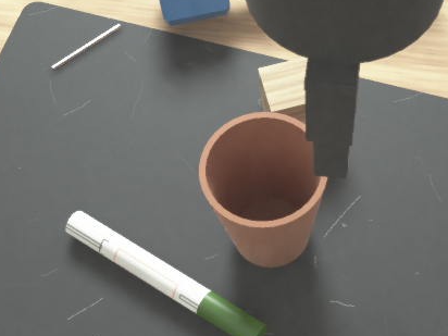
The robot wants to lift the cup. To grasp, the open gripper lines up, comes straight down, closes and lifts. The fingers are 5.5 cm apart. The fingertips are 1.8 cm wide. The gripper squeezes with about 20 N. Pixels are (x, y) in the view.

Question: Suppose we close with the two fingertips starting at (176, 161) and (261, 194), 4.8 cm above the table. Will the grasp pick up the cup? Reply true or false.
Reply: true
